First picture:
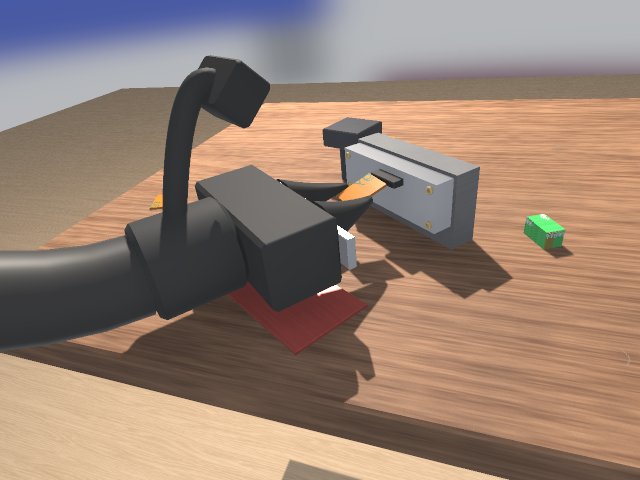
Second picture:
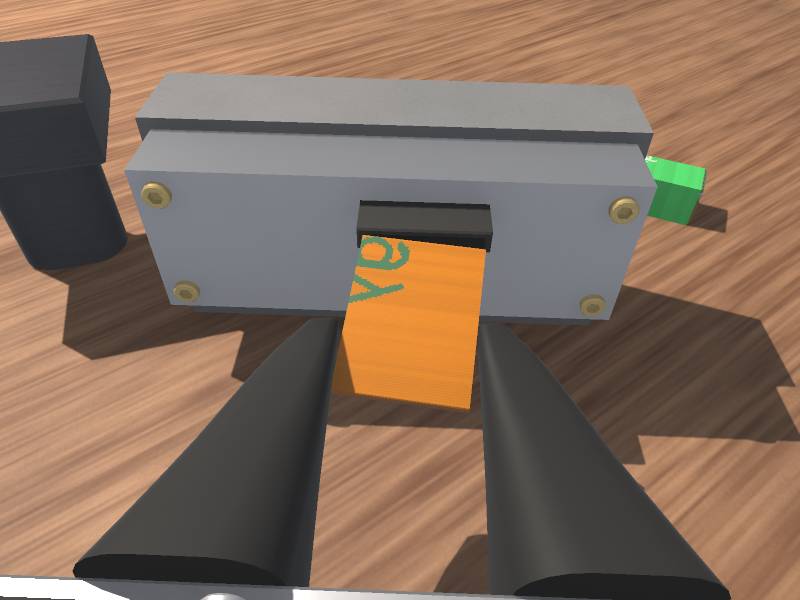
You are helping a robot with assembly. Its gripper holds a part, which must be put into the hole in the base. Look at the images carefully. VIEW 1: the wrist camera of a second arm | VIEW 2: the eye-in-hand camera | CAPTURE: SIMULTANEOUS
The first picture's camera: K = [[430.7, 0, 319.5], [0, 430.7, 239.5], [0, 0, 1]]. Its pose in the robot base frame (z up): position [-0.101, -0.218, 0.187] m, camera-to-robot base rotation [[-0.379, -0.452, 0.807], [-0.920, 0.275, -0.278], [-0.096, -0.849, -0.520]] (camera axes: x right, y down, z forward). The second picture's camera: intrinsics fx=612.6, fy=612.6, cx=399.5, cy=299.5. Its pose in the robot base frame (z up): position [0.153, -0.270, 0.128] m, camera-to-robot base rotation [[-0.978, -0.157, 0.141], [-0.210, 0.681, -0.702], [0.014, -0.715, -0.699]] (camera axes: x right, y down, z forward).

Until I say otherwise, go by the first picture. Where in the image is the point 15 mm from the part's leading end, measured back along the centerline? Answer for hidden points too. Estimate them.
[362, 190]

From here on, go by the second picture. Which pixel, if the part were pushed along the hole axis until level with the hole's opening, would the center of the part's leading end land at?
[423, 233]

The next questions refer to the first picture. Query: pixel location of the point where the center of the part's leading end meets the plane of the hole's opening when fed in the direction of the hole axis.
[381, 178]

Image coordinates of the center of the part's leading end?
[377, 179]

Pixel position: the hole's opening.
[381, 180]

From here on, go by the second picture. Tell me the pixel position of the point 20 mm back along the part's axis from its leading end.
[409, 338]

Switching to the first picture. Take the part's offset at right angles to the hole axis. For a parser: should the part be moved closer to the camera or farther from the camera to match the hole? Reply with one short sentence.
It should be moved farther from the camera.

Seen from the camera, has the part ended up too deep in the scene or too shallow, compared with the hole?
Too shallow

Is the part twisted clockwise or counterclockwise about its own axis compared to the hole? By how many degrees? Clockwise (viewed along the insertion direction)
0 degrees

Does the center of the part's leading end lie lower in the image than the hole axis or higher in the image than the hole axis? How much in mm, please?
1.8 mm higher

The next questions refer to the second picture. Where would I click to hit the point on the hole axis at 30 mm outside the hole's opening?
[422, 355]

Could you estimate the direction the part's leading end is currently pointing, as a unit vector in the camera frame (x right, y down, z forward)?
[0.15, -0.88, 0.44]

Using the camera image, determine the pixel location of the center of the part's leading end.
[423, 244]

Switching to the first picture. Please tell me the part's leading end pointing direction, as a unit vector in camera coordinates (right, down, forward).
[0.82, -0.56, 0.14]

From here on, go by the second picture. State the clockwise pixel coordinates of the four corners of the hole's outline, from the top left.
[362, 234], [486, 238], [484, 248], [363, 244]

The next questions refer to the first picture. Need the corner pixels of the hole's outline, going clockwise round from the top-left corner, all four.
[371, 174], [392, 183], [392, 187], [371, 177]

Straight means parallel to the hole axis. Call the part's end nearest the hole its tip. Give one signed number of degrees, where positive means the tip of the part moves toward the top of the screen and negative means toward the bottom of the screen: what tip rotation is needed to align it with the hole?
-13

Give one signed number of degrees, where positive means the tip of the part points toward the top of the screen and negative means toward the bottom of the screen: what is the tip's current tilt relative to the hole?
13

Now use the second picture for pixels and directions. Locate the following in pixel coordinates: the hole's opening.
[424, 241]

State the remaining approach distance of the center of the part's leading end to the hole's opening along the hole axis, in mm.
3.5 mm

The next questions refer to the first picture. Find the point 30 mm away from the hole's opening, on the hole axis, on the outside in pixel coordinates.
[349, 192]

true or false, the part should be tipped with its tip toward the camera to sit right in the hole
false

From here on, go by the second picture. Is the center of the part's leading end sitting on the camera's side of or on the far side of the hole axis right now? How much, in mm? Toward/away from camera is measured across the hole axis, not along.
2.0 mm to the camera's side

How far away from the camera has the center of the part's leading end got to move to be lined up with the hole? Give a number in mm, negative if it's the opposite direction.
2.0
